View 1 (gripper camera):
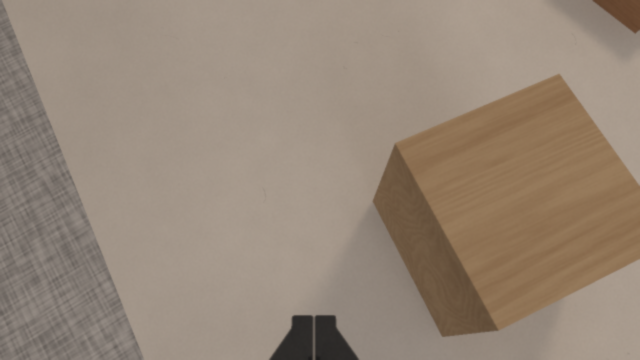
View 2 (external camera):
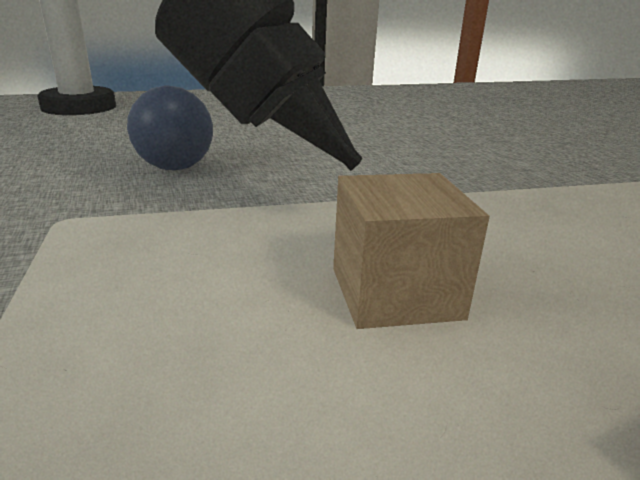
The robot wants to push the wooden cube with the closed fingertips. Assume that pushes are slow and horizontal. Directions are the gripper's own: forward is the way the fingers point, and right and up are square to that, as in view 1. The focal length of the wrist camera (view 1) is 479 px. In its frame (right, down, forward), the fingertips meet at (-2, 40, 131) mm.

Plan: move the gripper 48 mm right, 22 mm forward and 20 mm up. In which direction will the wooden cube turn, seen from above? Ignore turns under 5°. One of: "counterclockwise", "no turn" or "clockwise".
no turn

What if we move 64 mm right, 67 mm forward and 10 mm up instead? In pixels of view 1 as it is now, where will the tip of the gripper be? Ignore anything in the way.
(477, 181)

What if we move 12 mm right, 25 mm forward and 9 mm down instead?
(349, 288)
